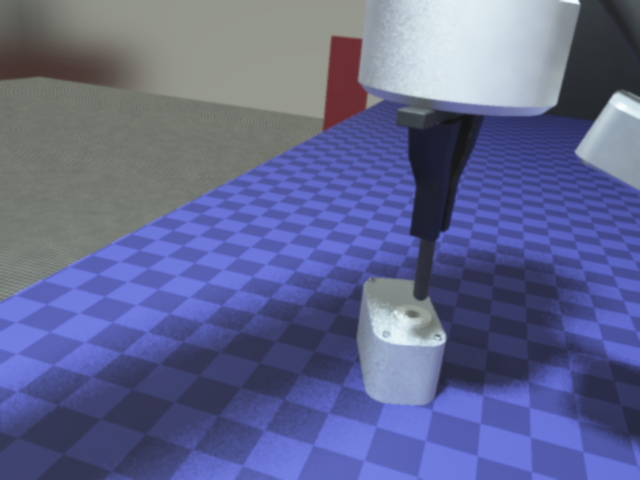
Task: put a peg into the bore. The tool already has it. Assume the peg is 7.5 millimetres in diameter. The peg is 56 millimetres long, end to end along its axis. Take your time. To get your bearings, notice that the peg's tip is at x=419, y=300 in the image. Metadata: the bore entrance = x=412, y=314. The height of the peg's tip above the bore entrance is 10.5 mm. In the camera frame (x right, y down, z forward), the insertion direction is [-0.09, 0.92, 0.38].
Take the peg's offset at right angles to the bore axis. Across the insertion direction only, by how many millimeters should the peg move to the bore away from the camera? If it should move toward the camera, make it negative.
+3.9 mm
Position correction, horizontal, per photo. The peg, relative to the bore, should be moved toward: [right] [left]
Left
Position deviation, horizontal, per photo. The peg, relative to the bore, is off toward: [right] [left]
Right
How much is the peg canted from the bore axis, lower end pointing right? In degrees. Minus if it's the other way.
2
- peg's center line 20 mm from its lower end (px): x=424, y=263
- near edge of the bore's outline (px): x=411, y=317
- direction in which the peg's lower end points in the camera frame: [-0.06, 0.93, 0.36]
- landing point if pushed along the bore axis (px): x=416, y=318
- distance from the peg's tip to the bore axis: 4.5 mm
